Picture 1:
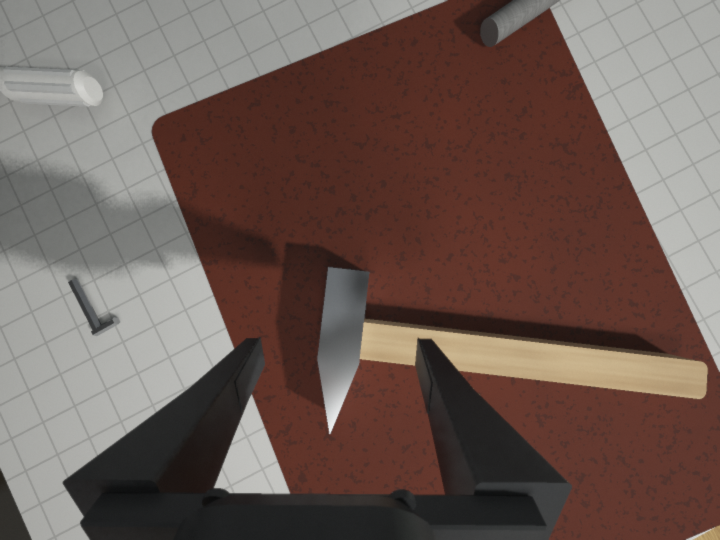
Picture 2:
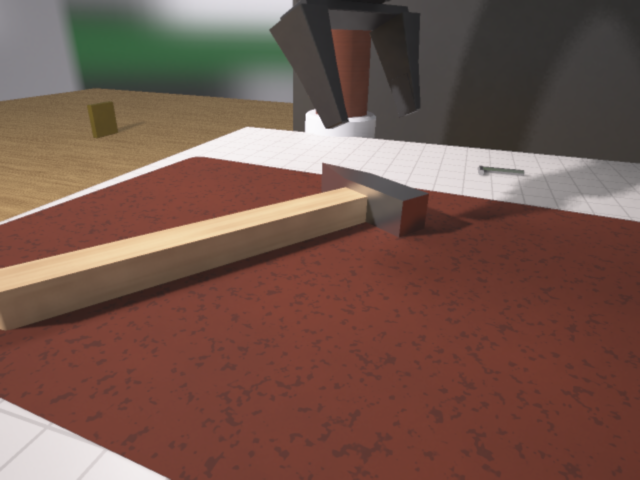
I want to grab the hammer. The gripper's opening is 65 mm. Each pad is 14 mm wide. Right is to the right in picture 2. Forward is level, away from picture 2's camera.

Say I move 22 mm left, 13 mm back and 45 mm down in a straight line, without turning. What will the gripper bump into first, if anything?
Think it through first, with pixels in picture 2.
Path of the gripper's tip: (376, 119) to (338, 194)
Height above the table: 65 mm to 19 mm
After 45 mm, a finger hits the hammer at (369, 175).
Answer: The hammer
